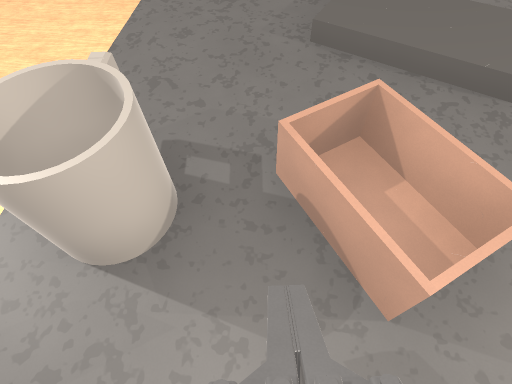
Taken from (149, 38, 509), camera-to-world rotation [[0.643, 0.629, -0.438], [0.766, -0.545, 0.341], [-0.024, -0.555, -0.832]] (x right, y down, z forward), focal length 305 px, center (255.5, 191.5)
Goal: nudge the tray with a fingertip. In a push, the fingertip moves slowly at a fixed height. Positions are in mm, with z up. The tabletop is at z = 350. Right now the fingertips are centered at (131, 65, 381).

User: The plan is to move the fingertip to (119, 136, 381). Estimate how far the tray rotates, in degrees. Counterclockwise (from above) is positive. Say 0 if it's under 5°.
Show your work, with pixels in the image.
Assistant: The push goes from (286, 303) to (374, 190).
In the image, it goes mostly up.
The center of mass is at (380, 193). Projected to the push's height, it's at (388, 178).
The push's line passes through the center of mass.
Pushing up, through the center of mass, slides it with almost no turn.
Answer: 0
